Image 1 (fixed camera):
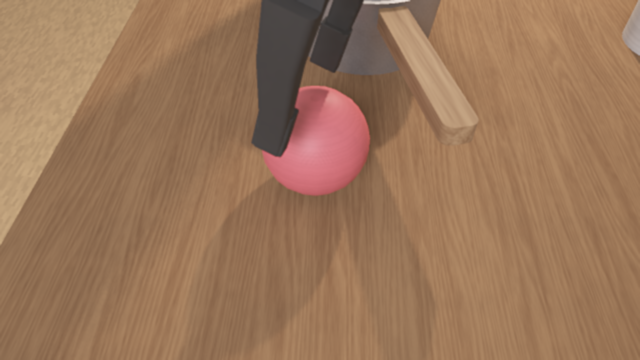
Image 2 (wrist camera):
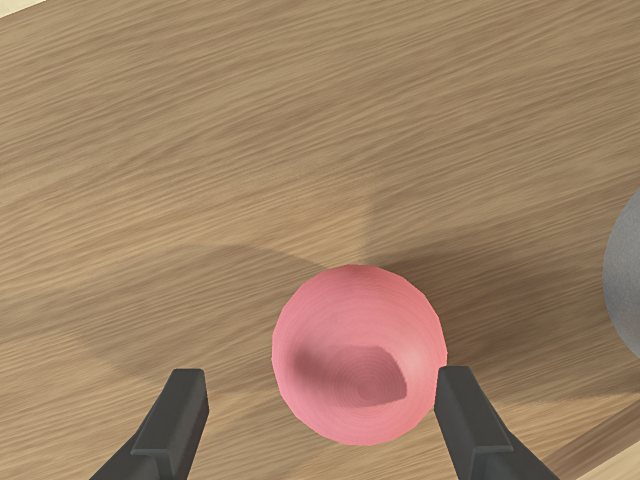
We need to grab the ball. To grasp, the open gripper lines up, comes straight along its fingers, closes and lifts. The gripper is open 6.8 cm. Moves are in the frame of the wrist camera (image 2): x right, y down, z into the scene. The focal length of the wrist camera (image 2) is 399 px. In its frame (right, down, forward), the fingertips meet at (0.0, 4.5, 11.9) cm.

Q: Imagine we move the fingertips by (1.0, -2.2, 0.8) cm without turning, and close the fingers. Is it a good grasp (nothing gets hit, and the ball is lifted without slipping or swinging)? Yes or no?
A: No
